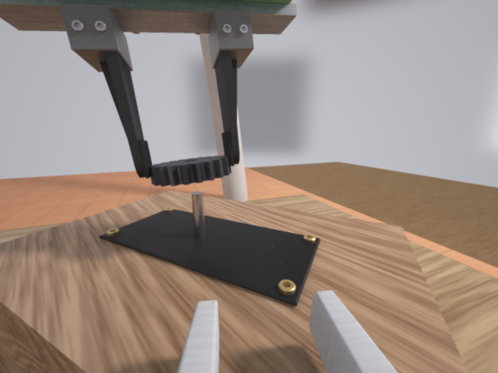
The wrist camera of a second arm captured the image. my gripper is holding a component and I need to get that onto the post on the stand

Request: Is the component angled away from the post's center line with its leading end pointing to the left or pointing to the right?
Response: right
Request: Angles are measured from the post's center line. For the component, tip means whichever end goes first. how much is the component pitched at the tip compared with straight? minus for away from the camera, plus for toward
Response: +3°
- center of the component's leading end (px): x=193, y=177
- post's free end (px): x=197, y=192
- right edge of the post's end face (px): x=202, y=192
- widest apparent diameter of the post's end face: 12 px
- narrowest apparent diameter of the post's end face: 3 px
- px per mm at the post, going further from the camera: 0.5
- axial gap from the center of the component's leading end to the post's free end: 0.009 m
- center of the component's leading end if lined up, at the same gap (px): x=196, y=176
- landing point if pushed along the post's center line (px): x=194, y=193
